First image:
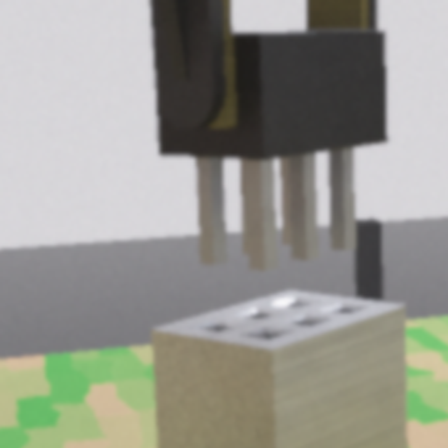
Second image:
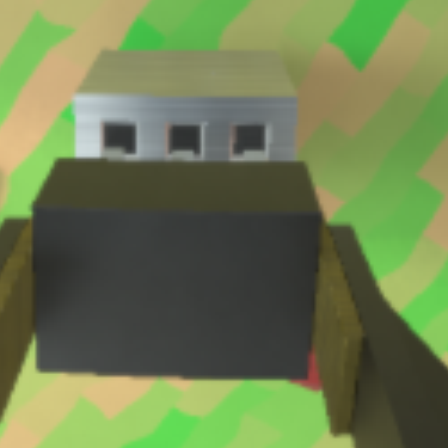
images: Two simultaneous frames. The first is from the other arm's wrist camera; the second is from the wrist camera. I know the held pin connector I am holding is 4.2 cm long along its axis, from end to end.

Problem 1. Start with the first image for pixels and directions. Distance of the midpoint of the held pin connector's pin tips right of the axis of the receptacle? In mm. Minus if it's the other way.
0.0
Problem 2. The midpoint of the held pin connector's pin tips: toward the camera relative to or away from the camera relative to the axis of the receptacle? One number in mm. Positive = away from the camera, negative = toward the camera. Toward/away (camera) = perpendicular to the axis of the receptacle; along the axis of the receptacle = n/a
0.0
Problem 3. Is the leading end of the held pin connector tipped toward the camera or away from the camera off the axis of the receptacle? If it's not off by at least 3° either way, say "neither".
neither
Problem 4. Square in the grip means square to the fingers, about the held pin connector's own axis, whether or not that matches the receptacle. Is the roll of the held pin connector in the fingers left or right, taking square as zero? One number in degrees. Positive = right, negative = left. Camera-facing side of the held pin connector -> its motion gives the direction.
0
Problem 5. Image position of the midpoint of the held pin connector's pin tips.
x=280, y=255
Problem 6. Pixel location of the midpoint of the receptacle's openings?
x=282, y=316
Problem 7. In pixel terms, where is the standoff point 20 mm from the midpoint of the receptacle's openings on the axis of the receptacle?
x=278, y=212
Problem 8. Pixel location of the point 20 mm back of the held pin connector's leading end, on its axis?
x=276, y=150
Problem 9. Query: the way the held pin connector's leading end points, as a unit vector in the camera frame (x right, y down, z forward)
[0.03, 0.99, 0.16]
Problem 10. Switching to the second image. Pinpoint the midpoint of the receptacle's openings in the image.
x=184, y=171
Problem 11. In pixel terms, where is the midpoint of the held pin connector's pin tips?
x=182, y=193
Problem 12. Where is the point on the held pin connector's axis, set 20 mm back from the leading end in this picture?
x=179, y=236
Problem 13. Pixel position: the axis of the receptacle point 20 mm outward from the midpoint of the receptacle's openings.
x=181, y=209
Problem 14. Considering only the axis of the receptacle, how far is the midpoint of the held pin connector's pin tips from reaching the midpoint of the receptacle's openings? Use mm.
11.8 mm
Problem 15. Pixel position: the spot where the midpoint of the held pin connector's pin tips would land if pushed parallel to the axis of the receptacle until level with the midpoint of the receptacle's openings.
x=184, y=171
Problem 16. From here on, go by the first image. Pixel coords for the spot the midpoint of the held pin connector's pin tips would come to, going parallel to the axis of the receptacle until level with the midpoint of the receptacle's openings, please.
x=282, y=316
